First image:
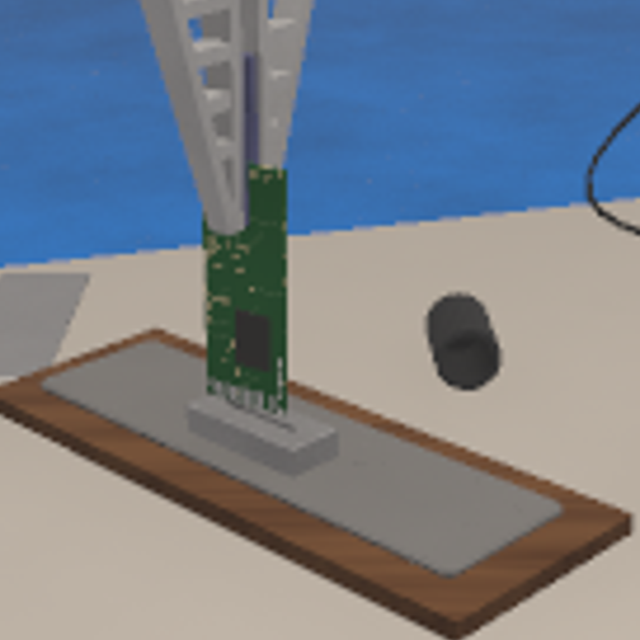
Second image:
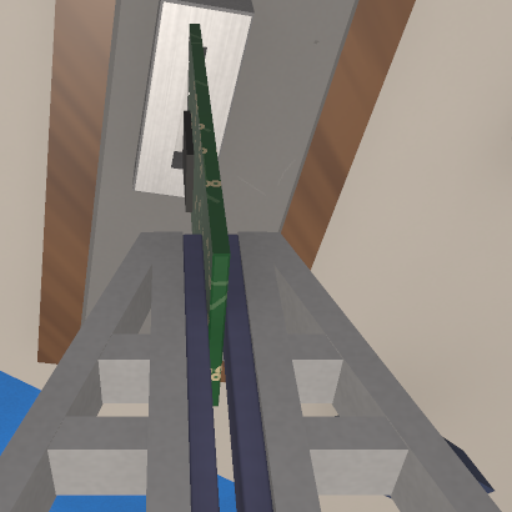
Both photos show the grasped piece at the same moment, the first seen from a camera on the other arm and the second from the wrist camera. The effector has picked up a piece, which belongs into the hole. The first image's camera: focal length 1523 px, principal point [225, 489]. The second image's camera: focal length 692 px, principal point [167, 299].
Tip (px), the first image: [247, 403]
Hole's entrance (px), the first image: [260, 415]
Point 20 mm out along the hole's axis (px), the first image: [258, 332]
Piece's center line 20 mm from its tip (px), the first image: [246, 320]
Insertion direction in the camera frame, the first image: [0.03, 0.88, 0.47]
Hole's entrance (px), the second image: [187, 111]
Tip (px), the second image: [192, 91]
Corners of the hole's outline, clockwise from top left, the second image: [194, 45], [207, 47], [182, 169], [170, 167]
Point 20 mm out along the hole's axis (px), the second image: [190, 177]
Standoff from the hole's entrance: 1.6 mm
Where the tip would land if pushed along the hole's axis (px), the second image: [192, 87]
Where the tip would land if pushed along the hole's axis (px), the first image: [247, 410]

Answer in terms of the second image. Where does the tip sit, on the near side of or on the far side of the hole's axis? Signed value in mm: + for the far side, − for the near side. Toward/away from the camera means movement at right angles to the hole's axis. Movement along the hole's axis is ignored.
-4.1

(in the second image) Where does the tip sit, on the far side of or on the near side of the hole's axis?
Near side

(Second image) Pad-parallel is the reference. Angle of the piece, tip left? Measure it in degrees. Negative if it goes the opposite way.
1

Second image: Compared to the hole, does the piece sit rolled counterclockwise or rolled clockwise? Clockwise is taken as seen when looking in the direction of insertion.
Counterclockwise

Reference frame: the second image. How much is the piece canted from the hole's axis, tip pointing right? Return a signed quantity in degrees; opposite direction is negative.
-1

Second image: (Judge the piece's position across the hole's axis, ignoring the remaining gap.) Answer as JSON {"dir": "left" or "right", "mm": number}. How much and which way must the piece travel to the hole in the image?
{"dir": "left", "mm": 0.9}

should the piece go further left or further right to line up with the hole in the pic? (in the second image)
further left
